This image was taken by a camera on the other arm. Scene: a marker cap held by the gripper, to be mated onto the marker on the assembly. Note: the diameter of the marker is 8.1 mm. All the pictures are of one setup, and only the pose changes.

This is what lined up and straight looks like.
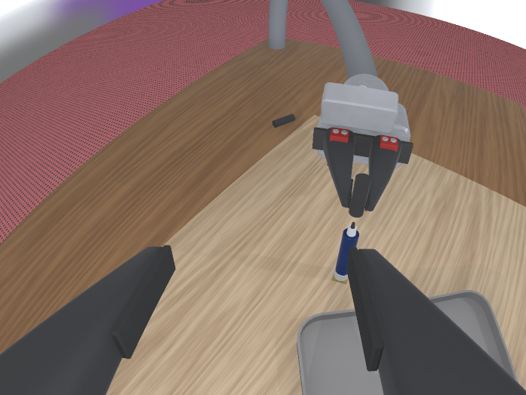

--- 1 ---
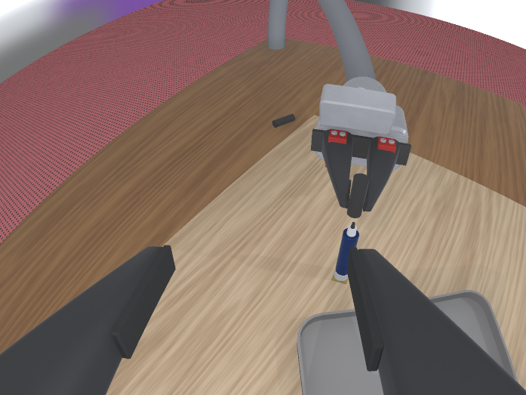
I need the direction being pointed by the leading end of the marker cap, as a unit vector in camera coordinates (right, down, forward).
[-0.04, 0.76, 0.65]

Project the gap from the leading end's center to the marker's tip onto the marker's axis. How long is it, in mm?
11.0 mm

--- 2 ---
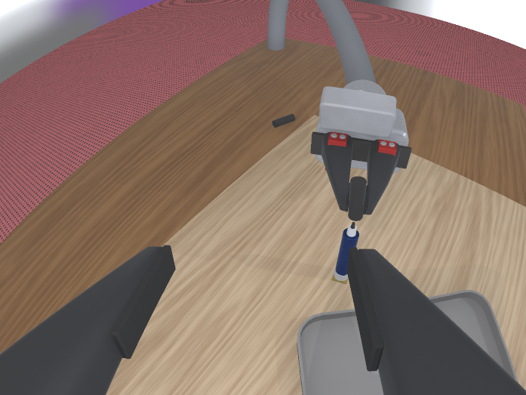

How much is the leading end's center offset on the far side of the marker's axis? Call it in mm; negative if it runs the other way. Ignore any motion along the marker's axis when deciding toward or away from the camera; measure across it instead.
-2.9

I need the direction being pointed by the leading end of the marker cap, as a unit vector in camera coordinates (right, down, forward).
[0.05, 0.74, 0.67]

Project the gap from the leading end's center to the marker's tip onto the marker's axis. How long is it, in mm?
11.1 mm

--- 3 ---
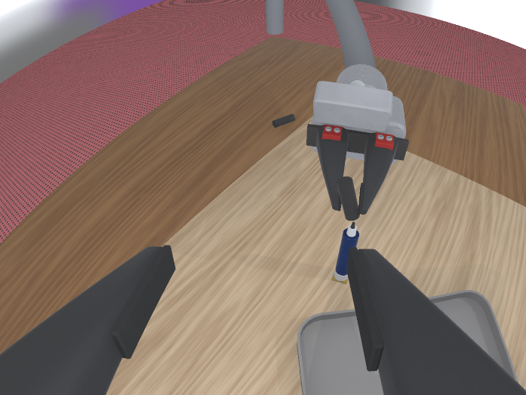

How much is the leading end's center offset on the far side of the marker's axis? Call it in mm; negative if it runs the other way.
-3.0

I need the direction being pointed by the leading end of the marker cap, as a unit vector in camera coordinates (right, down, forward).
[0.27, 0.74, 0.61]

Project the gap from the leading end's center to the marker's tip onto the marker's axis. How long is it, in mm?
10.5 mm

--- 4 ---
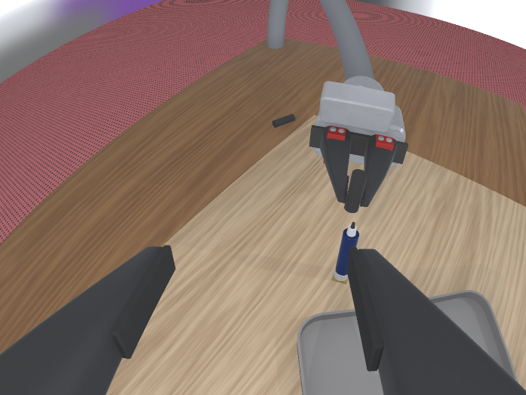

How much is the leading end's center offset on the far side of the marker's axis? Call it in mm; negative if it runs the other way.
5.6

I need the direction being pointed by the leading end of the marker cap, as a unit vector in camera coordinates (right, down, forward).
[-0.08, 0.74, 0.67]

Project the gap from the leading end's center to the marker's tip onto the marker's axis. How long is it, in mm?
10.6 mm
